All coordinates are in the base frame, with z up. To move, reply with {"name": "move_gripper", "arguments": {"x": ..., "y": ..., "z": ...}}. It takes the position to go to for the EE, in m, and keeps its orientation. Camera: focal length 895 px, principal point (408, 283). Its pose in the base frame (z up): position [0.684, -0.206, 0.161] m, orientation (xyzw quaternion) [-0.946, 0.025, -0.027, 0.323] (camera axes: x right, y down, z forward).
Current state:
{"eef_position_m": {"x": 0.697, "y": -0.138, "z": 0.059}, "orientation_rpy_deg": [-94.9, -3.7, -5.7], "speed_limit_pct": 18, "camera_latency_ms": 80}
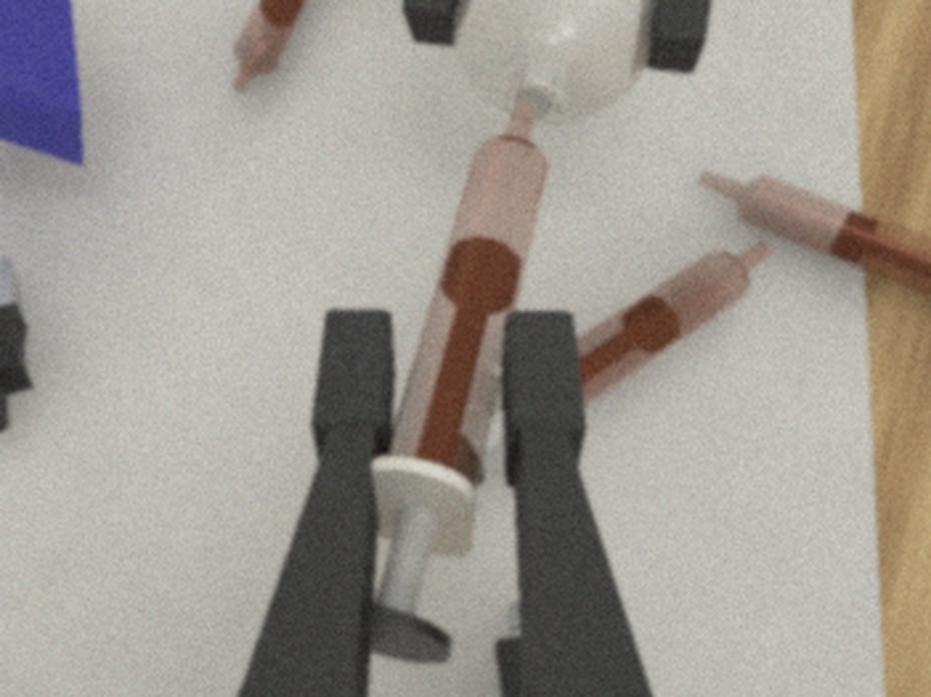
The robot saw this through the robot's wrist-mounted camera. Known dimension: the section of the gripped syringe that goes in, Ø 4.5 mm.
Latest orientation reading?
[-94.9, -3.7, -5.7]
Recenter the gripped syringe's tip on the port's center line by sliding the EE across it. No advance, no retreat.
{"name": "move_gripper", "arguments": {"x": 0.698, "y": -0.138, "z": 0.059}}
